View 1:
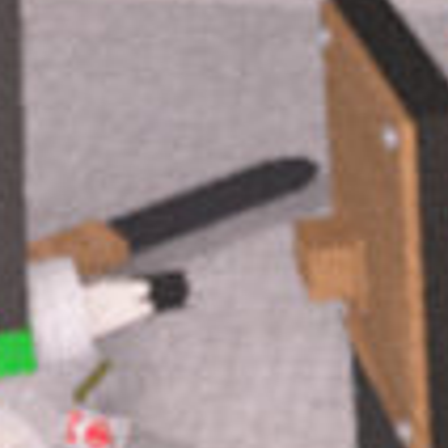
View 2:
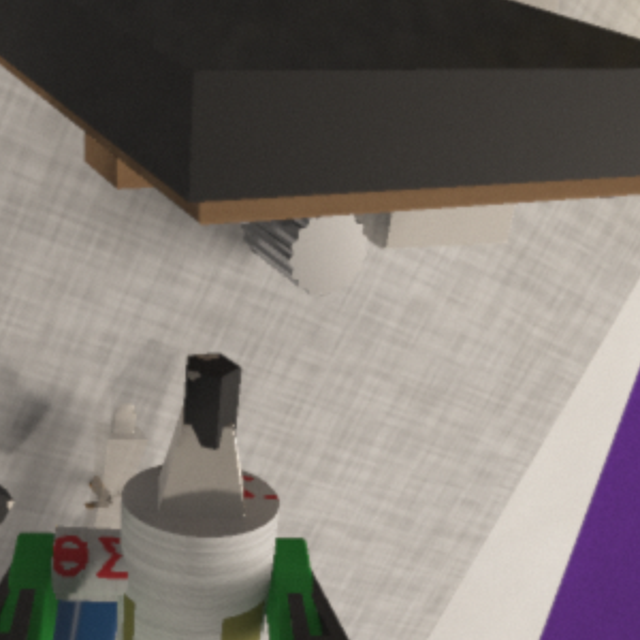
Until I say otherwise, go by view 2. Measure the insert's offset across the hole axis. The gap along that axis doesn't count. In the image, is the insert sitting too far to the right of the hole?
Yes
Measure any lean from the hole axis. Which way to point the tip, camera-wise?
Away from the camera.
